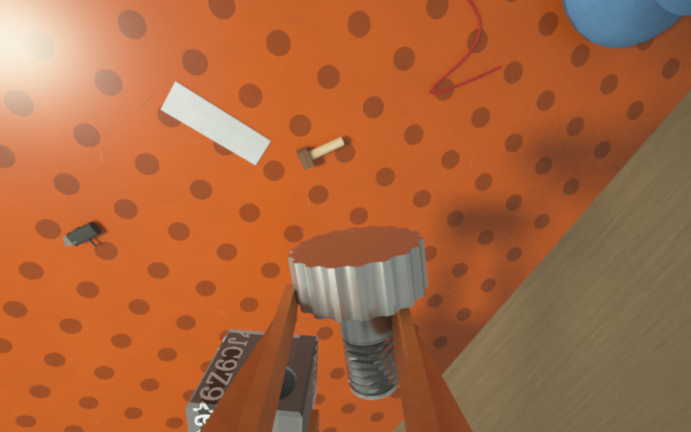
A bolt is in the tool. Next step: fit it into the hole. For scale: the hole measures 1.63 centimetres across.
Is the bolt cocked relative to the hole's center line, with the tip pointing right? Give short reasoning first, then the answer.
Tip at (374, 383)
30 mm back along its center line: (362, 295)
If it were straight, that would be at (382, 301)
The difference has a component of 19.2 px left
At about 3.45 px/mm, that's 19.2 / 3.45 = 5.6 mm
Its back end leans asin(5.6 / 30) = 11° that way, so its tip points right
=> yes
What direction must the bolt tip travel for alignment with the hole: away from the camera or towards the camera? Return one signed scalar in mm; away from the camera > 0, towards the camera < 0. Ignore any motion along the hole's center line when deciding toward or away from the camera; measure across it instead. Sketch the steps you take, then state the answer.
Tip at (374, 383), hole at (271, 381)
Gap along the axis ≈ 5.1 mm
Pushed straight in, it lands at (372, 396)
Its miss has a component of 12.5 px towards the camera
Scale that way ≈ 2.42 px/mm
Offset = 12.5 / 2.42 = 5.2 mm
=> 5.2
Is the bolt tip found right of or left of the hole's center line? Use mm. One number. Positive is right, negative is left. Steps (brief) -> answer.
Tip at (374, 383), hole at (271, 381)
Gap along the axis ≈ 5.1 mm
Pushed straight in, it lands at (372, 396)
Its miss has a component of 101.7 px right
Scale that way ≈ 3.12 px/mm
Offset = 101.7 / 3.12 = 32.6 mm
=> 32.6
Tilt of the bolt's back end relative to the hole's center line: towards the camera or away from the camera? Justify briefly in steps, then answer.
If it were straight, the bolt would be seen about 46° from end-on
It's seen about 54° from end-on
Its back end leans 54 - 46 = 8° away from the camera, so its tip points towards the camera
=> away
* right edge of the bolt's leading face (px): (397, 380)
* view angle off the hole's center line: 46 deg
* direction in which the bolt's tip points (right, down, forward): [0.13, 0.97, 0.22]
